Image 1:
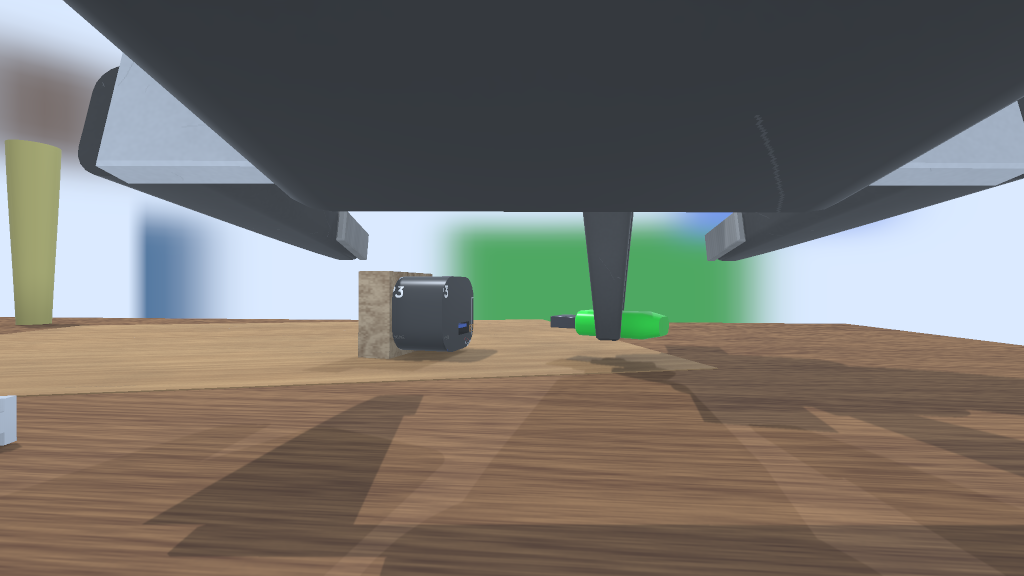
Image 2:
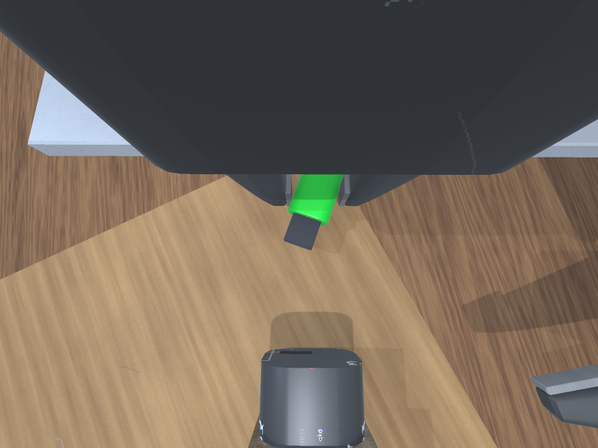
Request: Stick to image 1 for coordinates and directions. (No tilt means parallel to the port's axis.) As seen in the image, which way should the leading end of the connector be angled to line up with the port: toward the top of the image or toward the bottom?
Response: bottom
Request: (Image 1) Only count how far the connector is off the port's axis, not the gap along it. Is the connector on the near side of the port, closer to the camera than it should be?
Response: Yes
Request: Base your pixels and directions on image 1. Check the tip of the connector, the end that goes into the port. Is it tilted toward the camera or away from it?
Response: Away from it
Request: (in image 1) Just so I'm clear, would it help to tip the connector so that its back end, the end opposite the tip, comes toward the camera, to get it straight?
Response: No
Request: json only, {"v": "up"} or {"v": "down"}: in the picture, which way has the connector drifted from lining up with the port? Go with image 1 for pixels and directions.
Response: {"v": "up"}
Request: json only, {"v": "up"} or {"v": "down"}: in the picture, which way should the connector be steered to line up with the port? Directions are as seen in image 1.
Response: {"v": "down"}
